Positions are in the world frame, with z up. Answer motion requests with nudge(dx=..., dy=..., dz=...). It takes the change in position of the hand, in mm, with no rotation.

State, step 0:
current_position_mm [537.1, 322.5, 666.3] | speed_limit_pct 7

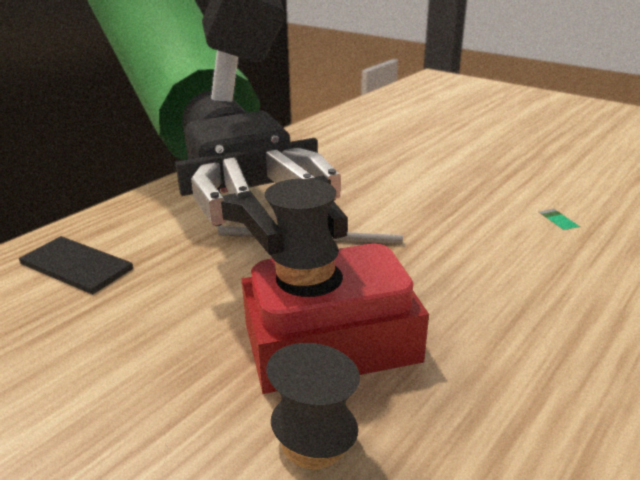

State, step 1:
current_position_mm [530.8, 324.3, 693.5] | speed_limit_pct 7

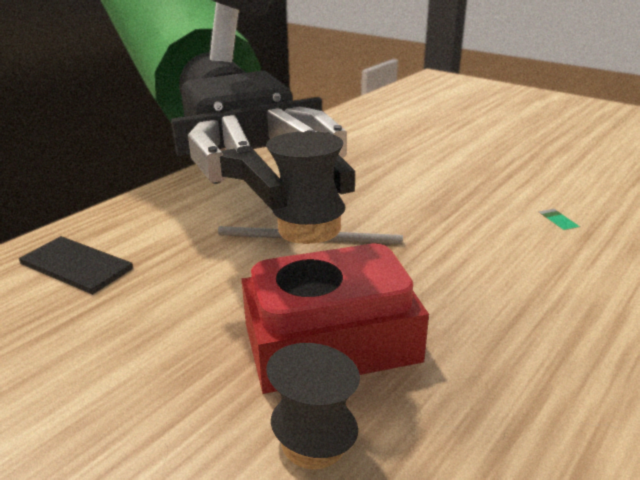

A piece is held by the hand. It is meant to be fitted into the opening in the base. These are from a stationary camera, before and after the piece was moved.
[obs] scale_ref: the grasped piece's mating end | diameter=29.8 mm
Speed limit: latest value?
7%

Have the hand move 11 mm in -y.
nudge(dx=0.0, dy=-11.0, dz=0.0)

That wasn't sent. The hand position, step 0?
[537.1, 322.5, 666.3]
